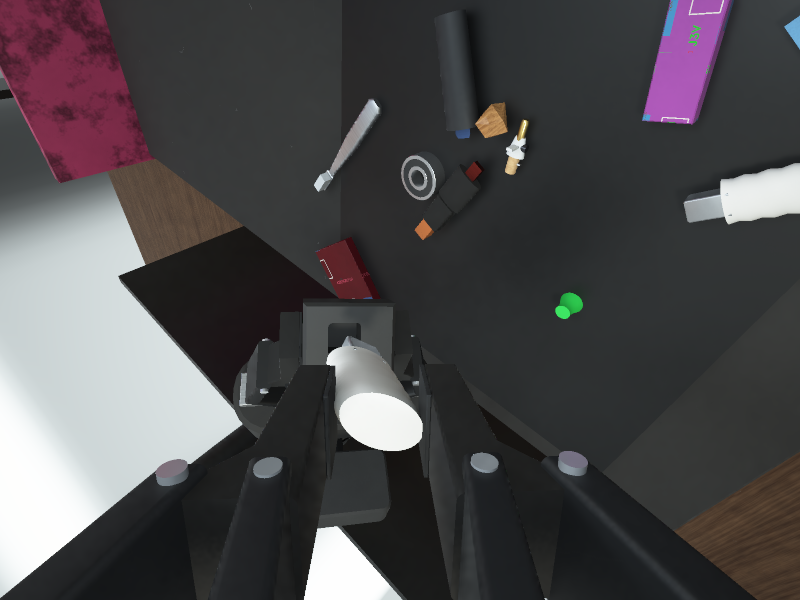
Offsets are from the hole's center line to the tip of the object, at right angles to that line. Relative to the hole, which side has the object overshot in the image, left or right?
Right

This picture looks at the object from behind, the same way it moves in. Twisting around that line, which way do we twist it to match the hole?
Counterclockwise.

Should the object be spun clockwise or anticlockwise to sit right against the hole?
anticlockwise

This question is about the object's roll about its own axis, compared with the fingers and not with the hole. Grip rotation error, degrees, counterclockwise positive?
-27°

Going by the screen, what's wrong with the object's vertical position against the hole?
It's low

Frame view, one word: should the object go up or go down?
up

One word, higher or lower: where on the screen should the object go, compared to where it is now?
higher

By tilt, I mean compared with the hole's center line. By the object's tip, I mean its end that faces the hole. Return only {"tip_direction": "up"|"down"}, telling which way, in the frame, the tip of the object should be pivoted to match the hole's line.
{"tip_direction": "down"}
